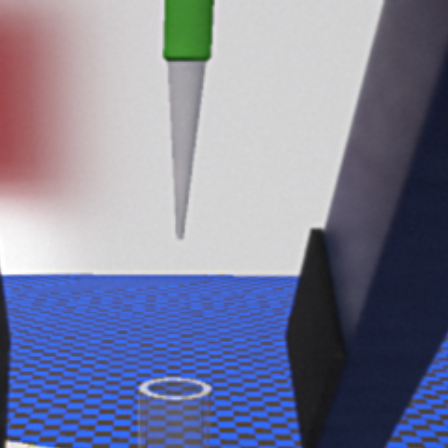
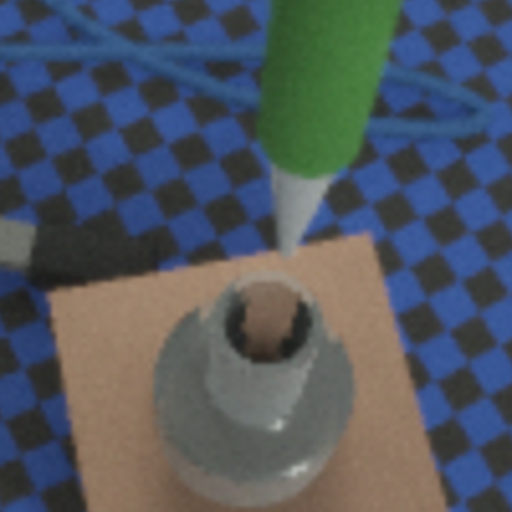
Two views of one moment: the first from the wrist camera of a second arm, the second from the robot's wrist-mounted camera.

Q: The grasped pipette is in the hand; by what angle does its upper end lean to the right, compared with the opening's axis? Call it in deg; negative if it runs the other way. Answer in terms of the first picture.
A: +1
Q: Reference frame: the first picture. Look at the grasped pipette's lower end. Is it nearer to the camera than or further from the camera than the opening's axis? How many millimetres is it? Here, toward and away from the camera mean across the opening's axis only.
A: further, 1.3 mm
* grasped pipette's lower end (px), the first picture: [179, 239]
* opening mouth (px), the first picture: [175, 388]
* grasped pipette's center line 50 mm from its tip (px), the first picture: [188, 31]
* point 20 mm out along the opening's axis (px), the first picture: [176, 316]
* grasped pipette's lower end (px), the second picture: [285, 253]
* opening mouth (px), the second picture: [267, 322]
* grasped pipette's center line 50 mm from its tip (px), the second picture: [314, 107]
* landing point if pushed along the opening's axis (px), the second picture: [269, 329]
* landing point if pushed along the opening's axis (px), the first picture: [176, 386]
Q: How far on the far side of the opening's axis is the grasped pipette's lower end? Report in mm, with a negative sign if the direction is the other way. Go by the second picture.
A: -1.2
